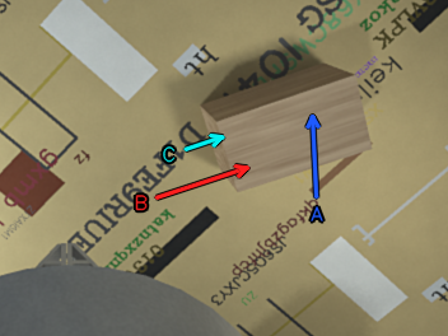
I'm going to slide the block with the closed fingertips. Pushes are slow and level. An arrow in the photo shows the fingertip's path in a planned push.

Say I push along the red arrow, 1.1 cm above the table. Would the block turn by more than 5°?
Yes
